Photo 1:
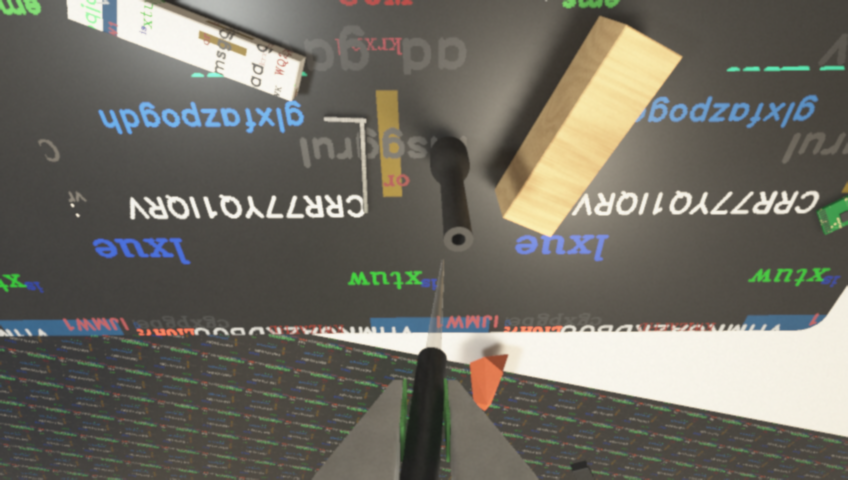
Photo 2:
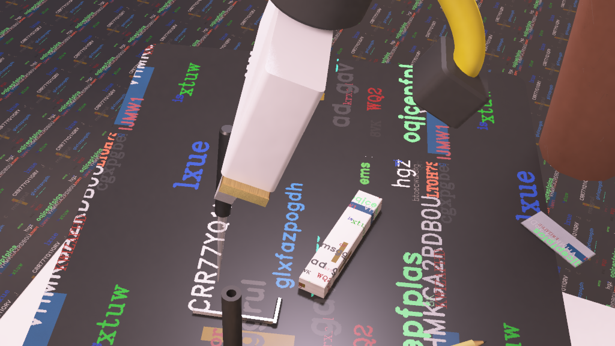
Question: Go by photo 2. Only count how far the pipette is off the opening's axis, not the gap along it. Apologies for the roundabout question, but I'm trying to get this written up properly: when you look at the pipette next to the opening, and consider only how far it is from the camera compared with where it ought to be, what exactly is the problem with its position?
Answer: It's too far from the camera

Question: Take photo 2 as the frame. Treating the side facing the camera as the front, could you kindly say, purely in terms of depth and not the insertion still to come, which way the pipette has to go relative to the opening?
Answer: Toward the front

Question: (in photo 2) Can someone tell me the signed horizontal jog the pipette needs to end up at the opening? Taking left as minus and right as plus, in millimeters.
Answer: +7.4 mm

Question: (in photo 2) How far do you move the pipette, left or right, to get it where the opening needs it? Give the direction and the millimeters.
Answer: 7.4 mm right

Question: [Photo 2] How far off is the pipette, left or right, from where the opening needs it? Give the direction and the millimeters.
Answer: 7.4 mm left

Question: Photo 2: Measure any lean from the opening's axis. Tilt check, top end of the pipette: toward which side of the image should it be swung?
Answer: Left

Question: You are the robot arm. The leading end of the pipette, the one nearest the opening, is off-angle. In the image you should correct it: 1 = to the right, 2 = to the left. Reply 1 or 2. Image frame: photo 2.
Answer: 1

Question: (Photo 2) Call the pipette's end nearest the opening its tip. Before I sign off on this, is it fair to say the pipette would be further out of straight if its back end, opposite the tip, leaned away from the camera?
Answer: Yes

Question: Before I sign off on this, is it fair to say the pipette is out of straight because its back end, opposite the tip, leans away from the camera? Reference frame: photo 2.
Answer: Yes
